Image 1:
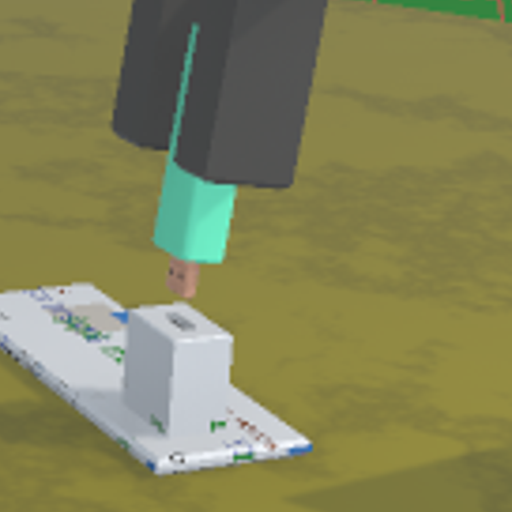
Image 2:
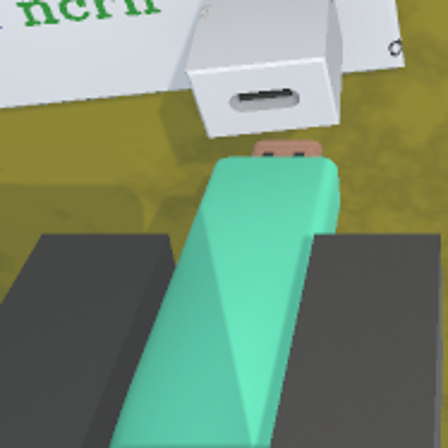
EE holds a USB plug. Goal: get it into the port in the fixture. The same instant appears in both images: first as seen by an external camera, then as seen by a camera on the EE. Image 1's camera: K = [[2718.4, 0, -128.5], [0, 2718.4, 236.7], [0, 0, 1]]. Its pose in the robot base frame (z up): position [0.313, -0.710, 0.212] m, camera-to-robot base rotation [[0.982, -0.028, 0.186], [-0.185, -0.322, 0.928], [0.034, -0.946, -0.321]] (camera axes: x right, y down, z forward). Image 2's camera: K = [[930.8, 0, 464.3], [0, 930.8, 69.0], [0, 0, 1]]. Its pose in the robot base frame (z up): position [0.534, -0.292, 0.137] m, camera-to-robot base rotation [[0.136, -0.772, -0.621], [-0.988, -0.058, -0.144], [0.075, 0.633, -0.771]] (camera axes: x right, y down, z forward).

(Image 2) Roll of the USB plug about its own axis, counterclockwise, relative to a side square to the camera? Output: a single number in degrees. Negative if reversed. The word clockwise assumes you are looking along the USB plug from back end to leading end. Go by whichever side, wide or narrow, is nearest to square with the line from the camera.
+18
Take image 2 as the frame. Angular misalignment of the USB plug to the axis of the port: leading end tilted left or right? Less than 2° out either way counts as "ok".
Right
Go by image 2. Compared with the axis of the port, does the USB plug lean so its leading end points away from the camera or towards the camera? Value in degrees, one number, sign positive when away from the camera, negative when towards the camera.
+8
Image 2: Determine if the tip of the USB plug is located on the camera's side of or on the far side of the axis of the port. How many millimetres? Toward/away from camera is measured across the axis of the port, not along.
1.3 mm to the far side
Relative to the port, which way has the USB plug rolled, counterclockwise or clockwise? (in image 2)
Clockwise
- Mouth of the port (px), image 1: (179, 321)
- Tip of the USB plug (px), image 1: (179, 292)
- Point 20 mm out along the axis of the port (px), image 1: (188, 212)
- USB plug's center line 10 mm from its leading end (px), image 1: (190, 236)
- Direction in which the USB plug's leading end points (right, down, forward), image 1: [-0.15, 0.97, 0.20]
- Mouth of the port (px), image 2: (264, 100)
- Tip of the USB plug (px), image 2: (288, 147)
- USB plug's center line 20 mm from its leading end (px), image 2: (257, 259)
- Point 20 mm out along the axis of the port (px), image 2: (247, 220)
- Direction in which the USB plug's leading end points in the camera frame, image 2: [0.00, -0.51, 0.86]
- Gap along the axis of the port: 6.6 mm
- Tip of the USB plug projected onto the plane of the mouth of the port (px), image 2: (292, 111)
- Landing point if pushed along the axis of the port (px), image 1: (176, 328)
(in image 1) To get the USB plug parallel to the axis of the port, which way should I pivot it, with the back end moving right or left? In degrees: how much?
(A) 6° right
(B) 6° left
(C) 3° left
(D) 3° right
B
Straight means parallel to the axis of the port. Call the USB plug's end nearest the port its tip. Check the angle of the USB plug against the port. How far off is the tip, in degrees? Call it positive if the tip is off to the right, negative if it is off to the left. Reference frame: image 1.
-6°
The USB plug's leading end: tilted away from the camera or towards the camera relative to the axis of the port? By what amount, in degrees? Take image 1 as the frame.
8° towards
